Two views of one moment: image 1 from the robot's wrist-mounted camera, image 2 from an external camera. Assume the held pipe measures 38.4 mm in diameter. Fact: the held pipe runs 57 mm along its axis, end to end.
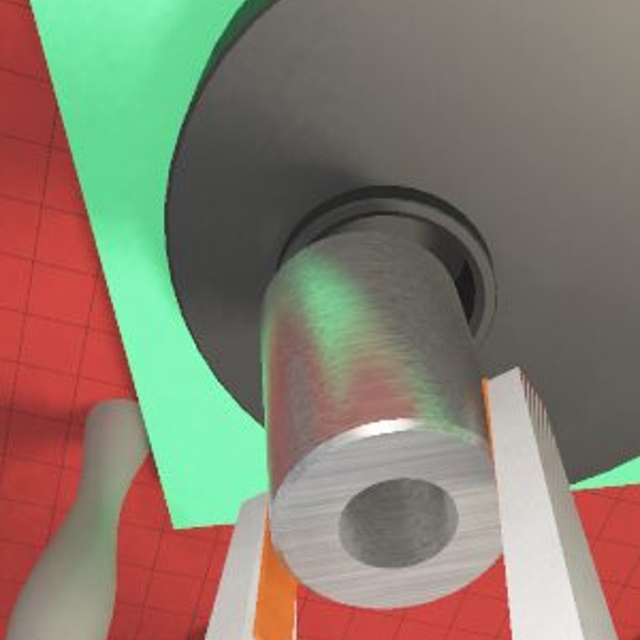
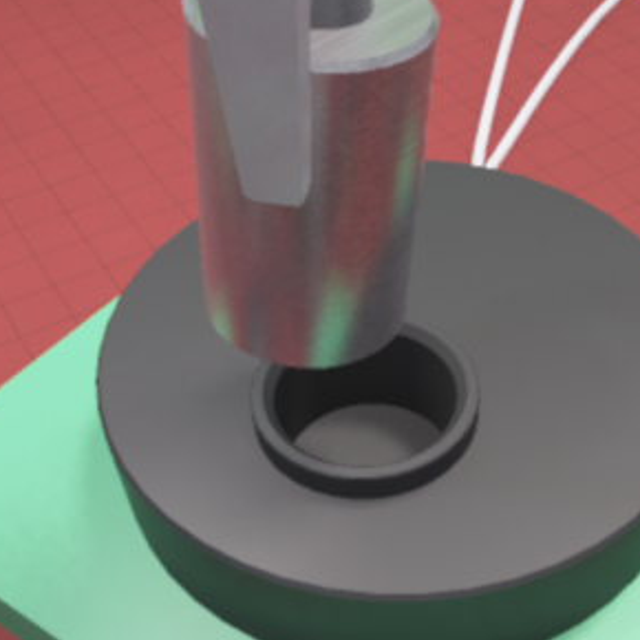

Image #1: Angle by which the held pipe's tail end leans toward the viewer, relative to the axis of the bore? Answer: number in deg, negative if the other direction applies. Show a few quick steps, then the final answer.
Leading end at (361, 319)
50 mm back along its center line: (392, 492)
If it were straight, that would be at (360, 482)
The difference has a component of 12.1 px away from the viewer
At about 5.09 px/mm, that's 12.1 / 5.09 = 2.4 mm
Its tail end leans asin(2.4 / 50) = 3° that way, so its leading end points toward the viewer
So: -3
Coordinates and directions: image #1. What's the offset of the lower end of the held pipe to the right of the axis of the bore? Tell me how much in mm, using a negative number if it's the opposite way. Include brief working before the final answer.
Leading end at (361, 319), bore at (385, 302)
Gap along the axis ≈ 22.9 mm
Pushed straight in, it lands at (361, 264)
Its miss has a component of 24.1 px to the left
Scale that way ≈ 4.75 px/mm
Offset = 24.1 / 4.75 = 5.1 mm
So: -5.1
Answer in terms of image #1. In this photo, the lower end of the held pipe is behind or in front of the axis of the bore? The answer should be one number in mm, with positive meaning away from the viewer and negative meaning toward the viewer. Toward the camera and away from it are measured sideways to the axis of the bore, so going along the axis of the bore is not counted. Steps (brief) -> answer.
Image #1: leading end at (361, 319), bore at (385, 302)
Image #2: leading end at (307, 298), bore at (365, 387)
Let g be the gap along the axis, d the offset away from image #1's camera, and s the offset to the right in image #1
s ≈ -5.1 mm
In image #1 it looks 3.2 mm out along the axis: 0.49 g + 0.87 d + 0.02 s = 3.2
In image #2 it looks 17.7 mm out along the axis: 0.68 g - 0.51 d + 0.52 s = 17.7
Solving: g = 23.0 mm, d = -9.2 mm
So: -9.2
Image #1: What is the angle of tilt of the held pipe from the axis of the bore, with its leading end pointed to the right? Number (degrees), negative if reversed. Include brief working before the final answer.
Leading end at (361, 319)
50 mm back along its center line: (392, 492)
If it were straight, that would be at (360, 482)
The difference has a component of 32.5 px to the right
At about 6.47 px/mm, that's 32.5 / 6.47 = 5.0 mm
Its tail end leans asin(5.0 / 50) = 6° that way, so its leading end points to the left
So: -6
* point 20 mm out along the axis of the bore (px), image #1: (387, 351)
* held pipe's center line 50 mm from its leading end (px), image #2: (312, 47)
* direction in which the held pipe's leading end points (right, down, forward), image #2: [-0.12, 0.66, 0.75]
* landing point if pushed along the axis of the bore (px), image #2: (316, 381)
